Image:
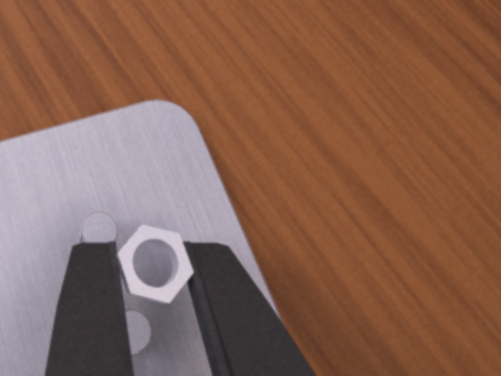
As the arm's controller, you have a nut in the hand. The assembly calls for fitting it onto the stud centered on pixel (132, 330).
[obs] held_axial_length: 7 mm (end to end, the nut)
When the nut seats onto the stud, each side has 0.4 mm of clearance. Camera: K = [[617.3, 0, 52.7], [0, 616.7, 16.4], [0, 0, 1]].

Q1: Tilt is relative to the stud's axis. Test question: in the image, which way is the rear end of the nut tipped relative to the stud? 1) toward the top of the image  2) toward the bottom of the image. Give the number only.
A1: 2
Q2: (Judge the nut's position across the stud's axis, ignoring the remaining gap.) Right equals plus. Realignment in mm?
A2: -3.9 mm
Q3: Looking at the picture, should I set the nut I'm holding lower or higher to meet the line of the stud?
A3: lower
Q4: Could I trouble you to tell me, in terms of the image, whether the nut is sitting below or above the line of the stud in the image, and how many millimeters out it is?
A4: Above, 11.7 mm
